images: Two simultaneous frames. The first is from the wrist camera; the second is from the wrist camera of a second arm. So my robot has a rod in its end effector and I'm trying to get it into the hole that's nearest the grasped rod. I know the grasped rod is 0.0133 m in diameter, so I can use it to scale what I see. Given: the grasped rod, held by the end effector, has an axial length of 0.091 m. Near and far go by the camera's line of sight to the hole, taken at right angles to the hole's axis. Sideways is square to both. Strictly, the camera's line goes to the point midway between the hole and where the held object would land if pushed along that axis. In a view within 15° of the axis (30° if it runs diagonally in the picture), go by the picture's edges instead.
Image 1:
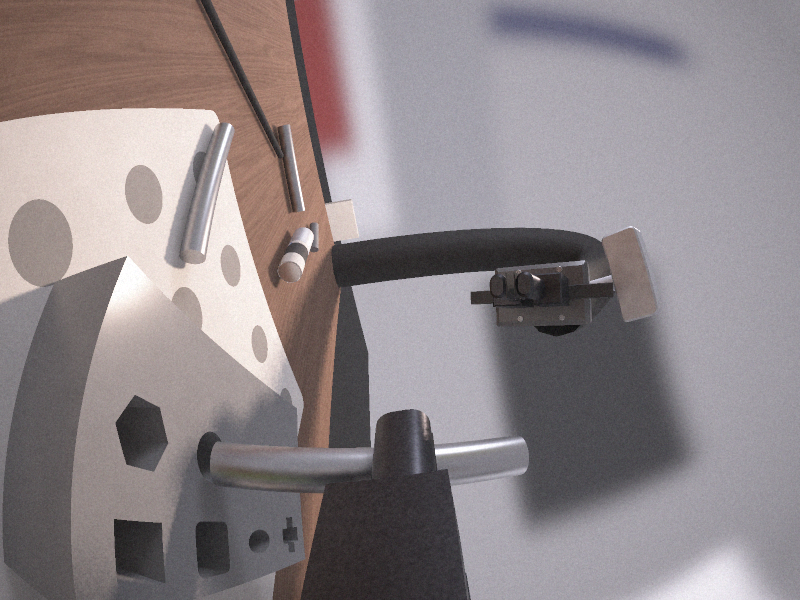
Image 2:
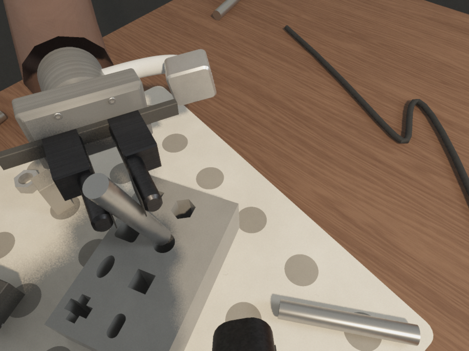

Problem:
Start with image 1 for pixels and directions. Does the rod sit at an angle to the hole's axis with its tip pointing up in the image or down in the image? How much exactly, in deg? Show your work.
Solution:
Tip at (217, 463)
50 mm back along its center line: (391, 469)
If it were straight, that would be at (391, 457)
The difference has a component of 12.8 px down in the image
At about 3.61 px/mm, that's 12.8 / 3.61 = 3.5 mm
Its rear end leans asin(3.5 / 50) = 4° that way, so its tip points up in the image
=> up, 4°
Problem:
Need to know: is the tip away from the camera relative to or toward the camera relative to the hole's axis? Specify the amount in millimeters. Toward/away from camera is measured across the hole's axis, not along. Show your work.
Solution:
Image 1: tip at (217, 463), hole at (212, 457)
Image 2: tip at (161, 236), hole at (163, 242)
Let g be the gap along the axis, d the offset away from image 1's camera, and s the offset downward in image 1
s ≈ 2.0 mm
In image 1 it looks 1.7 mm out along the axis: 0.82 g + 0.57 d - 0.01 s = 1.7
In image 2 it looks 4.8 mm out along the axis: 0.49 g - 0.66 d + 0.57 s = 4.8
Solving: g = 3.9 mm, d = -2.6 mm
=> toward, 2.6 mm
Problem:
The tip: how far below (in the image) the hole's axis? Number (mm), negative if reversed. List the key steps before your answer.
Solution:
Tip at (217, 463), hole at (212, 457)
Gap along the axis ≈ 3.9 mm
Pushed straight in, it lands at (207, 463)
Its miss has a component of 6.5 px down in the image
Scale that way ≈ 3.3 px/mm
Offset = 6.5 / 3.3 = 2.0 mm
=> 2.0
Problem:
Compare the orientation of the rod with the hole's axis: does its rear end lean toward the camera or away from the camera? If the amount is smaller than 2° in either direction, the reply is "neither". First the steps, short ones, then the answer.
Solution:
If it were straight, the rod would be seen about 56° from end-on
It's seen about 70° from end-on
Its rear end leans 70 - 56 = 14° away from the camera, so its tip points toward the camera
=> away
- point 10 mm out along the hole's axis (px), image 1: (239, 457)
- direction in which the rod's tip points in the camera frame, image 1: [-0.98, -0.03, -0.18]
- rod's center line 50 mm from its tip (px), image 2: (131, 213)
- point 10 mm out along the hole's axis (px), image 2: (161, 235)
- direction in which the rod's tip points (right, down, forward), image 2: [0.16, 0.41, 0.90]
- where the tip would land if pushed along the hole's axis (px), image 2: (162, 238)
